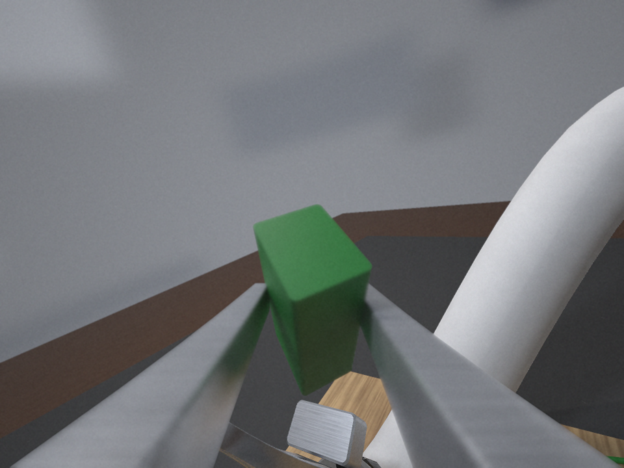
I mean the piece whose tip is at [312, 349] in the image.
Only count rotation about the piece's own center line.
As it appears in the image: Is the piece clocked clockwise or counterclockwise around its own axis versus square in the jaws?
counterclockwise

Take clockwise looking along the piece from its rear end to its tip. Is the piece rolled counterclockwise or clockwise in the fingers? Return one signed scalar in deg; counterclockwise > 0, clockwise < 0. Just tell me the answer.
26

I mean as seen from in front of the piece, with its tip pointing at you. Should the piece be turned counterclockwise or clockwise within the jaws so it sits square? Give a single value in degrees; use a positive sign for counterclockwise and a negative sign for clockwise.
26

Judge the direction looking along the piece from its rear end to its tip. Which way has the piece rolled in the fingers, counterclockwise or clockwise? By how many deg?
26 degrees counterclockwise
